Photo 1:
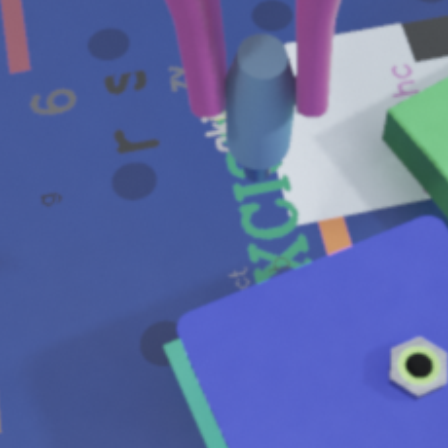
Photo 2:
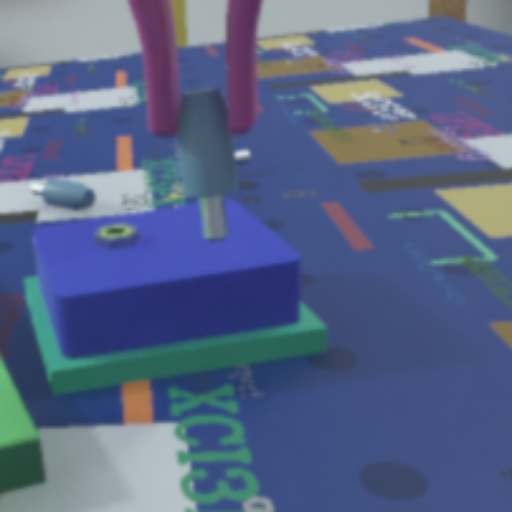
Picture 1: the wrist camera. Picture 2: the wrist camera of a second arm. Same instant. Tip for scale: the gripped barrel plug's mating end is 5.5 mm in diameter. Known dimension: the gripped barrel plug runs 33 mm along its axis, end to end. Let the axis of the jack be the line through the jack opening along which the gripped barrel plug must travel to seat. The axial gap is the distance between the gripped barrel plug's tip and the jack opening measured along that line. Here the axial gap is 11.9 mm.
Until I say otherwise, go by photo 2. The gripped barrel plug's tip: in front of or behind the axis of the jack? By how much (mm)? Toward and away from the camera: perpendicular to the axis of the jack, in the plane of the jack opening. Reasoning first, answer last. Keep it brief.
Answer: Photo 2: lower end at (216, 239), jack at (115, 231)
Photo 1: lower end at (256, 171), jack at (419, 365)
Let g be the gap along the axis, d the offset away from photo 2's camera, and s the offset to the right in photo 2
s ≈ 24.4 mm
In photo 2 it looks -3.9 mm out along the axis: 0.94 g + 0.34 d - 0.02 s = -3.9
In photo 1 it looks 21.6 mm out along the axis: 0.42 g - 0.71 d - 0.56 s = 21.6
Solving: g = 11.8 mm, d = -42.7 mm
So: 42.7 mm in front

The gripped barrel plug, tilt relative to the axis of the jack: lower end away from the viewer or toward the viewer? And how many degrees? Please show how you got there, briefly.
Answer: If it were straight, the gripped barrel plug would be seen about 69° from end-on
It's seen about 78° from end-on
Its top leans 78 - 69 = 9° away from the viewer, so its lower end points toward the viewer
So: 9 deg toward

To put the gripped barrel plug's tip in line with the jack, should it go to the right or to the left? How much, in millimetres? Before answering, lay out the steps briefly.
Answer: Lower end at (216, 239), jack at (115, 231)
Gap along the axis ≈ 11.9 mm
Pushed straight in, it lands at (218, 287)
Its miss has a component of 97.3 px to the right
Scale that way ≈ 3.99 px/mm
Offset = 97.3 / 3.99 = 24.4 mm
So: 24.4 mm left
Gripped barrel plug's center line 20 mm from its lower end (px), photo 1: (259, 109)
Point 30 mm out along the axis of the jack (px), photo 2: (106, 127)
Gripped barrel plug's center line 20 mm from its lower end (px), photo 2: (206, 150)
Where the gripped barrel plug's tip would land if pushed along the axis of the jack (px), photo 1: (259, 207)

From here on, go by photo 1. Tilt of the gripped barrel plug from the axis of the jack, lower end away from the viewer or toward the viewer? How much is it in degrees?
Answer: 8 deg away
